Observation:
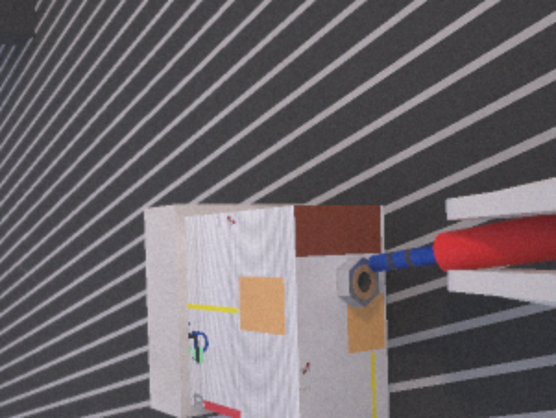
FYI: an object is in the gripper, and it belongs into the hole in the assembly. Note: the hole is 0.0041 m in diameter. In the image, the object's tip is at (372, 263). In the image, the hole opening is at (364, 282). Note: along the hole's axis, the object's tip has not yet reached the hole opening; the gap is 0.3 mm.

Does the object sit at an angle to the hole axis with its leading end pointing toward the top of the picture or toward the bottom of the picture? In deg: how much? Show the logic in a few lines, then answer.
Leading end at (372, 263)
20 mm back along its center line: (484, 246)
If it were straight, that would be at (486, 264)
The difference has a component of 17.4 px toward the top of the picture
At about 5.96 px/mm, that's 17.4 / 5.96 = 2.9 mm
Its back end leans asin(2.9 / 20) = 8° that way, so its leading end points toward the bottom of the picture
So: Down, 8°
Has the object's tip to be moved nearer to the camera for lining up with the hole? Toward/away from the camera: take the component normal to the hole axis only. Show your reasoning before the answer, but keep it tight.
Leading end at (372, 263), hole at (364, 282)
Gap along the axis ≈ 0.3 mm
Pushed straight in, it lands at (370, 263)
Its miss has a component of 5.9 px further from the camera
Scale that way ≈ 3.37 px/mm
Offset = 5.9 / 3.37 = 1.8 mm
So: Yes
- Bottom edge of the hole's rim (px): (364, 292)
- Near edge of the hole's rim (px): (357, 282)
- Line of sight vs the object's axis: 55°
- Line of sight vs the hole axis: 55°
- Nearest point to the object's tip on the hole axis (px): (365, 282)
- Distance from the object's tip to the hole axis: 4.0 mm
